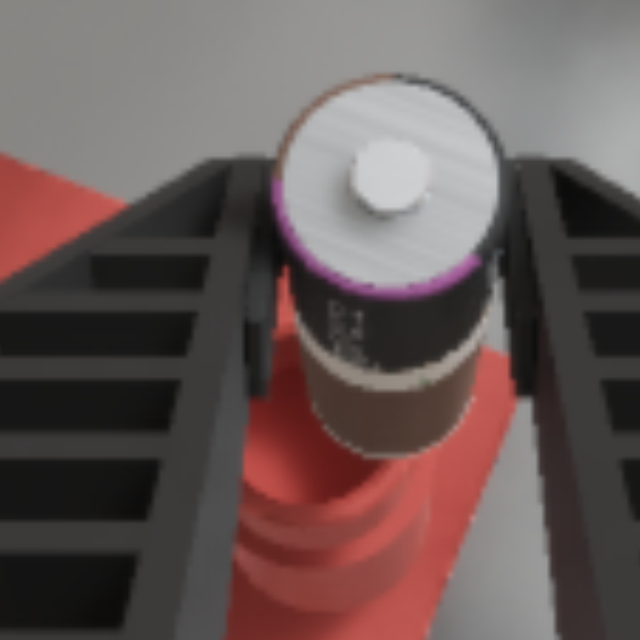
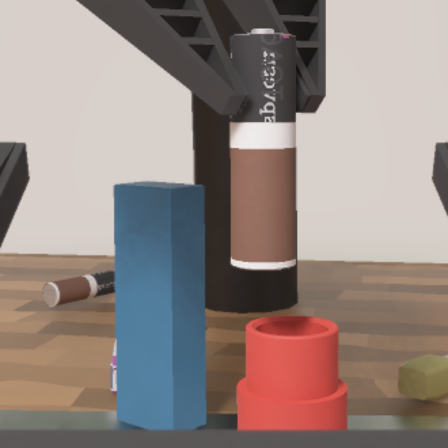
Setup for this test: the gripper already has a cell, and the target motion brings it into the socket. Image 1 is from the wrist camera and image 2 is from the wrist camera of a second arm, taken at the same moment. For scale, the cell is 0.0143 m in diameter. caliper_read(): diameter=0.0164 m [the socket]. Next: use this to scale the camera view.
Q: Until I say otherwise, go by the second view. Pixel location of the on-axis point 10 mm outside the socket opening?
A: (291, 281)

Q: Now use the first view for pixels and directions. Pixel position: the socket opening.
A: (308, 415)

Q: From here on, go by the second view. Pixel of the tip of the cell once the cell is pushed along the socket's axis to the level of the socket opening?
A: (263, 330)

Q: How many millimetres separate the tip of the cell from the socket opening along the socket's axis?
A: 14.6 mm

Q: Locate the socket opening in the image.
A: (292, 325)

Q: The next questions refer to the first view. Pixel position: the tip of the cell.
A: (390, 377)

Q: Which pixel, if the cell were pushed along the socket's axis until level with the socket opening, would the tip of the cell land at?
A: (390, 413)

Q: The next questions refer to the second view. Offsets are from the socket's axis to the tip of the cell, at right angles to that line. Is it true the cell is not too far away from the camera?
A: Yes

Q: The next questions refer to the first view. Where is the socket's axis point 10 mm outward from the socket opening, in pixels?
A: (303, 391)

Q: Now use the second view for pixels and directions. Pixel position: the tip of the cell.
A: (263, 264)

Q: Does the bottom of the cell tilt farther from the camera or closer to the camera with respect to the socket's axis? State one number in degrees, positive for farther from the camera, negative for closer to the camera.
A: 0

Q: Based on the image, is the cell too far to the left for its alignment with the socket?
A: Yes

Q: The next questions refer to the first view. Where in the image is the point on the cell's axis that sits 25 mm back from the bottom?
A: (390, 297)
